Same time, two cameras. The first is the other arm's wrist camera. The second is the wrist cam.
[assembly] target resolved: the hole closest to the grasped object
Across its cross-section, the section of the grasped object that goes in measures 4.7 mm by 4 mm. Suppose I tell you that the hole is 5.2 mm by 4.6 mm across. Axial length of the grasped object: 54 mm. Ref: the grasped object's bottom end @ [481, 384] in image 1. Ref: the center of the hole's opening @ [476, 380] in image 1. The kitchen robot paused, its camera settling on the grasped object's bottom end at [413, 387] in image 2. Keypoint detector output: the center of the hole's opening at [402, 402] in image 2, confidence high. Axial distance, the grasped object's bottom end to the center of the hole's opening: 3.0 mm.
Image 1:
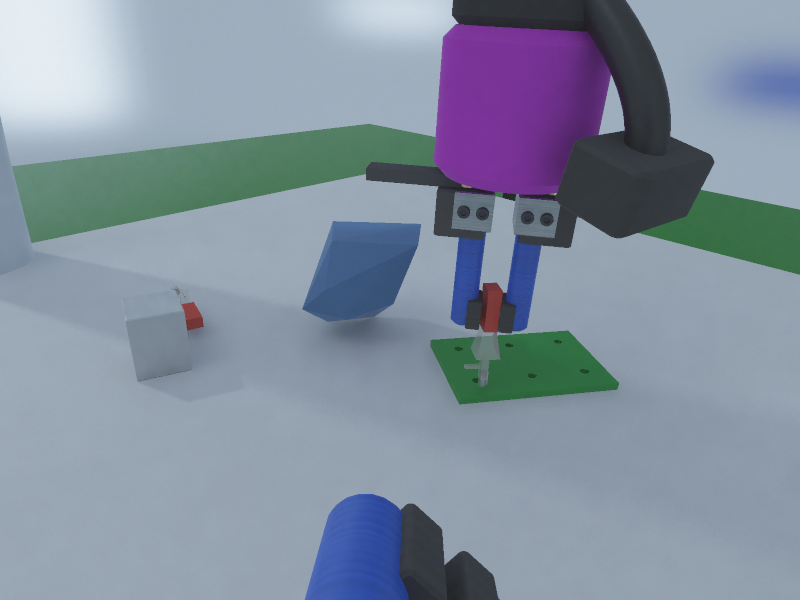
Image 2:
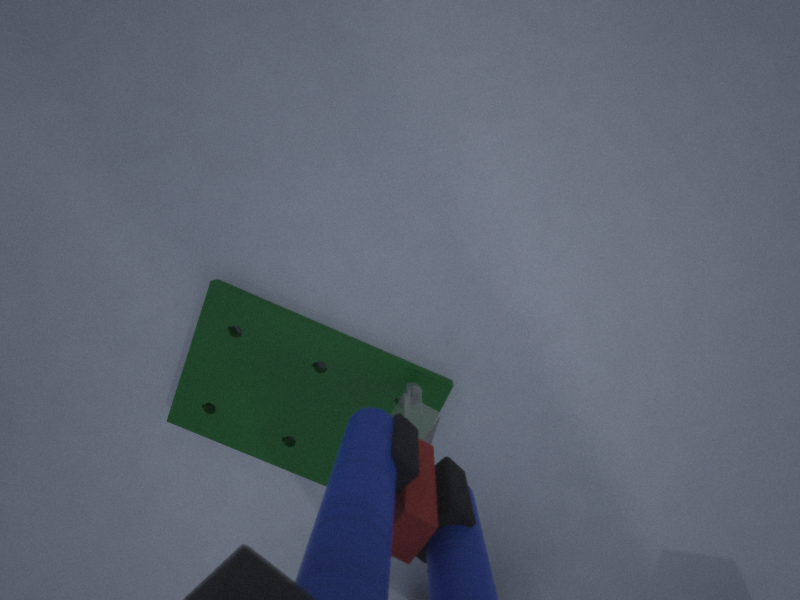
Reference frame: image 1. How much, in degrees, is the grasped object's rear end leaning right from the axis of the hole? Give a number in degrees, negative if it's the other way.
-1.2

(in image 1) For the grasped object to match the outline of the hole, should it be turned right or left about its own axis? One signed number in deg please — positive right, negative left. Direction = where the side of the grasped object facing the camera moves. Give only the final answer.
5.7

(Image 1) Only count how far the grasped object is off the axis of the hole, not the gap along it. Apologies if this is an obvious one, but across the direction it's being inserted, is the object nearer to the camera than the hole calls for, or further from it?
nearer

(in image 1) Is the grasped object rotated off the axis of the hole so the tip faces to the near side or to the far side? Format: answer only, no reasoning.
near side

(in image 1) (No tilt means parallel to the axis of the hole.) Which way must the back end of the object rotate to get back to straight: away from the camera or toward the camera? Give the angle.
Toward the camera, 2.4°
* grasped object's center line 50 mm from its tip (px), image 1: [491, 295]
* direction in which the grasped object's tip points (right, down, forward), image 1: [-0.04, 0.91, 0.41]
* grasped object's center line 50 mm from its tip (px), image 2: [407, 517]
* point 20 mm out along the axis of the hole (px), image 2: [400, 437]
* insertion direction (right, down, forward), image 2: [0.04, -0.21, 0.98]
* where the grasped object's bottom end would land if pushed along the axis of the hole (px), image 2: [413, 383]
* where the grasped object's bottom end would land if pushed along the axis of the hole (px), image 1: [481, 389]
